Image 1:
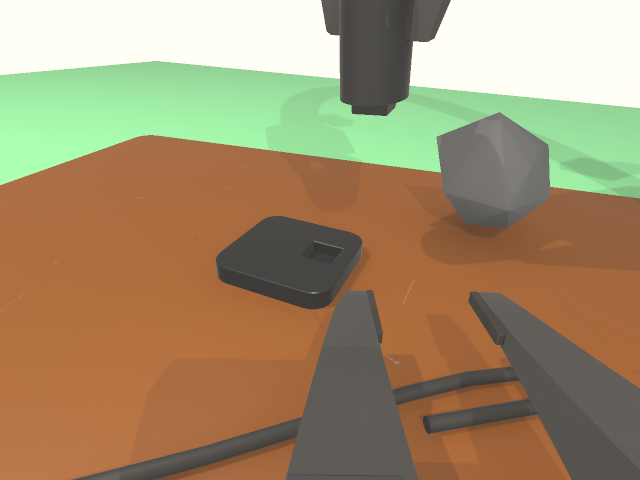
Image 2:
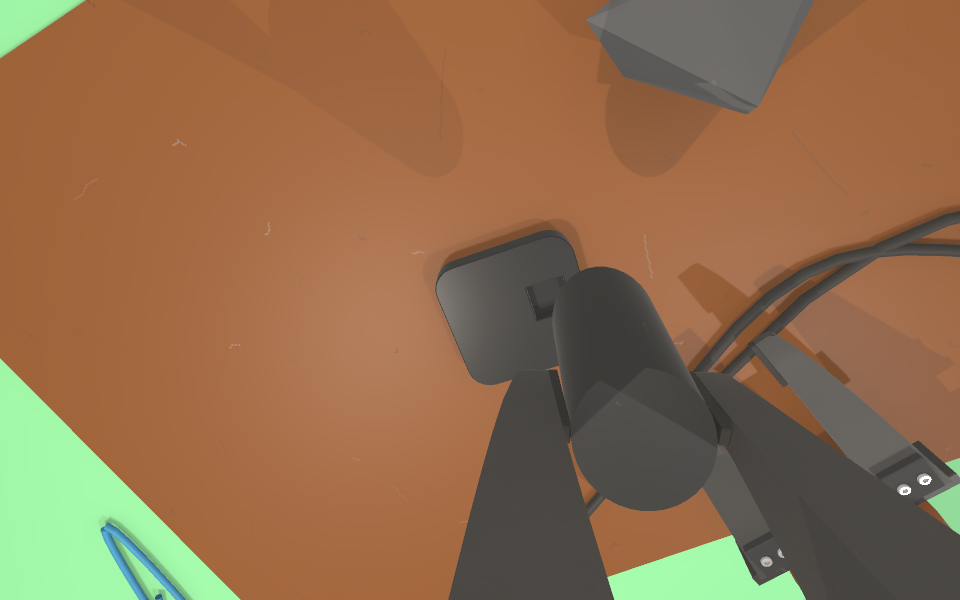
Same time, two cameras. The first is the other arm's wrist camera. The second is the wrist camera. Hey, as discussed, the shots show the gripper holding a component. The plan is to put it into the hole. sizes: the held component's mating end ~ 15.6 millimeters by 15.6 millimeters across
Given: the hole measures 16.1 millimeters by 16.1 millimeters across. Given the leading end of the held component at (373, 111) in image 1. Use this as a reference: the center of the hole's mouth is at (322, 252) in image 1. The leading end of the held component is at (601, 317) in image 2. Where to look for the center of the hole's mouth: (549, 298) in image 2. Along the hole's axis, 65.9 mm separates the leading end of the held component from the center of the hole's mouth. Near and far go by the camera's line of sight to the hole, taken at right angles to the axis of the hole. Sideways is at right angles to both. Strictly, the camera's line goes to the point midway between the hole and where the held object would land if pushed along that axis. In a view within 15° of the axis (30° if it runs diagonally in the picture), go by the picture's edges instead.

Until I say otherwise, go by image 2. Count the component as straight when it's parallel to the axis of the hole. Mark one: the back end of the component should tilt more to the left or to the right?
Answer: right
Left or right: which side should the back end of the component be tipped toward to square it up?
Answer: Right
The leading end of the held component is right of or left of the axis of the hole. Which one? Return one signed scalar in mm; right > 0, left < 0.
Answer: 14
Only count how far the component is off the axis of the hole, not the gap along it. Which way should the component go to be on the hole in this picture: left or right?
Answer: left
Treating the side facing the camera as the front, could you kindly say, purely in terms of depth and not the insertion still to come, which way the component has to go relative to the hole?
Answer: Toward the back
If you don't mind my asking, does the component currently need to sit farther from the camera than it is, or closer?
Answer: farther
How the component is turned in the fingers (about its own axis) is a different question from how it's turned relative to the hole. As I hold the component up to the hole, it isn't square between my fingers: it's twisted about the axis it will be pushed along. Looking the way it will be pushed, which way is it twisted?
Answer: Counterclockwise
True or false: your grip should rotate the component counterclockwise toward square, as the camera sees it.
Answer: False
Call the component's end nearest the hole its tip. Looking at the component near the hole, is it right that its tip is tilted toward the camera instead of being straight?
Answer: Yes
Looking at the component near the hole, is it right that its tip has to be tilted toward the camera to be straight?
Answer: No
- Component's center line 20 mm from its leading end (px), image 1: (375, 61)
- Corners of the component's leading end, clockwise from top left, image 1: (352, 114), (362, 106), (394, 108), (386, 116)
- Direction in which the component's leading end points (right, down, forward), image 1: [0.03, 0.85, 0.52]
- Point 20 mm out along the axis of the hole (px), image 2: (555, 319)
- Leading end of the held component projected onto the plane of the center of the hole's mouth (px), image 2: (567, 246)
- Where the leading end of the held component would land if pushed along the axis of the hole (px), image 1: (360, 240)
